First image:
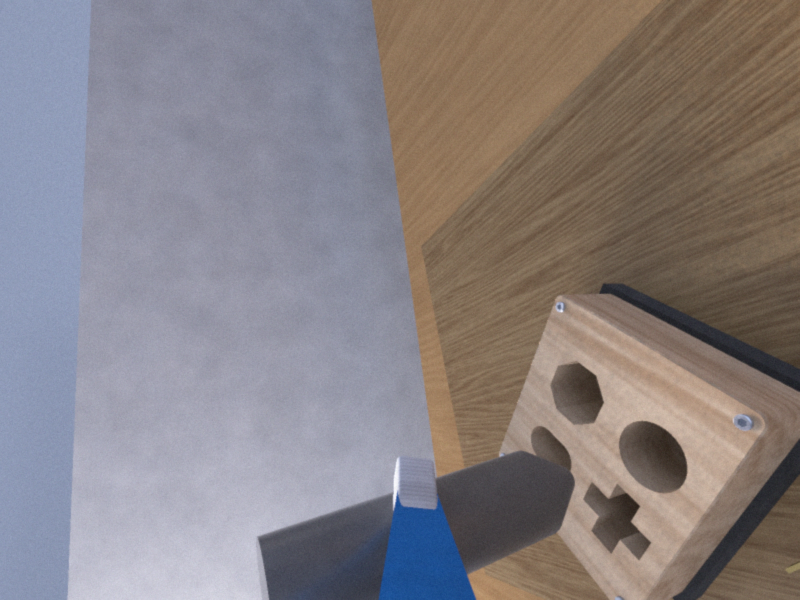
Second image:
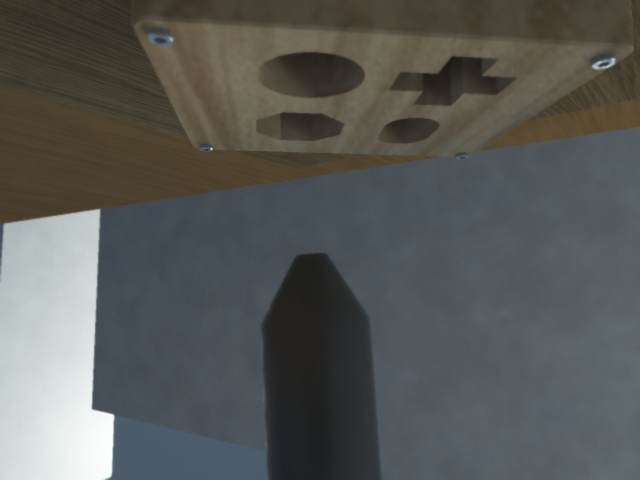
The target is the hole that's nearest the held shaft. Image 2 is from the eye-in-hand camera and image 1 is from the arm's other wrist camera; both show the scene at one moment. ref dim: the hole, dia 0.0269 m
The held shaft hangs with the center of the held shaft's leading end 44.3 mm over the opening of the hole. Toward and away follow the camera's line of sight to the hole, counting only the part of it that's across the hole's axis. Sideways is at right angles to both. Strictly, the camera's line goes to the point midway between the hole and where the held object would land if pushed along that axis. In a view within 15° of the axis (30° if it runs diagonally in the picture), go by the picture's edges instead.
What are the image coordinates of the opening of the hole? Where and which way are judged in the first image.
(650, 456)
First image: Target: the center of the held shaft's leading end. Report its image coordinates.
(565, 478)
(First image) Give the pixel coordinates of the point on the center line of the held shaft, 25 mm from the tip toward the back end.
(509, 500)
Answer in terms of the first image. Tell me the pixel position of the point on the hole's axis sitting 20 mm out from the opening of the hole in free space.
(616, 466)
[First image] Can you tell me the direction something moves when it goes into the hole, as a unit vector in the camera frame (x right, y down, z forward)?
[0.90, -0.03, 0.43]
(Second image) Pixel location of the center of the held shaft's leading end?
(311, 255)
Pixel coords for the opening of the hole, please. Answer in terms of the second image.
(311, 77)
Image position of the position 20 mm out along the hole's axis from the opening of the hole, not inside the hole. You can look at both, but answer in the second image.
(310, 156)
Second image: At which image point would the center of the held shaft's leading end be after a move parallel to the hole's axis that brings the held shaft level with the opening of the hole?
(311, 79)
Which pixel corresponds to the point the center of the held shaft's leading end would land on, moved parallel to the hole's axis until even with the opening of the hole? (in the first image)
(648, 454)
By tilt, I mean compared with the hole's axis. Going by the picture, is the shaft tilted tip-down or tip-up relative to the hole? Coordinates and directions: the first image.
tip-up
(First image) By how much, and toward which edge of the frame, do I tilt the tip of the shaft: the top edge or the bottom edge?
4° toward the bottom edge
